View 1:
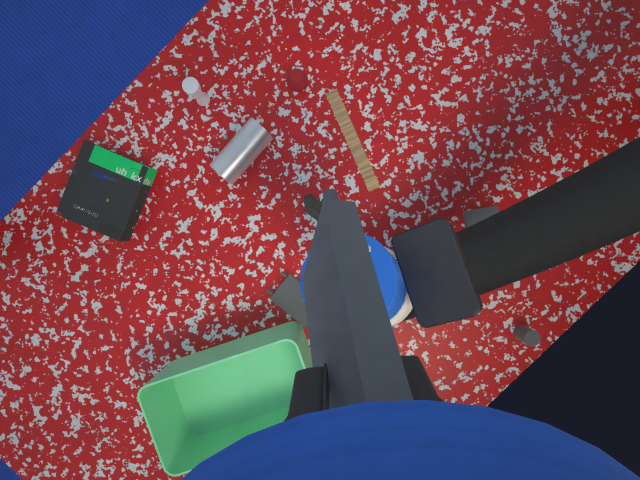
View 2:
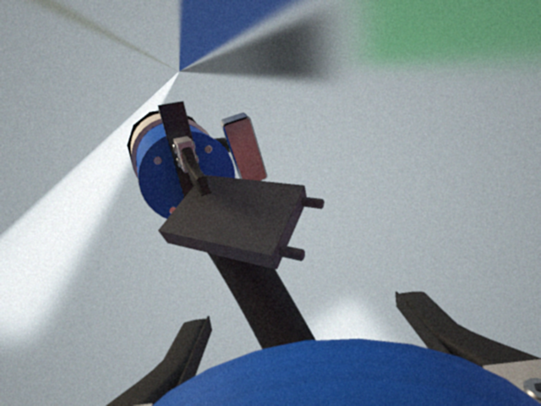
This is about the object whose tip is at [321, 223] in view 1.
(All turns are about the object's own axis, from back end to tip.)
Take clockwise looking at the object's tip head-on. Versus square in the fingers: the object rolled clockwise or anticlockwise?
anticlockwise
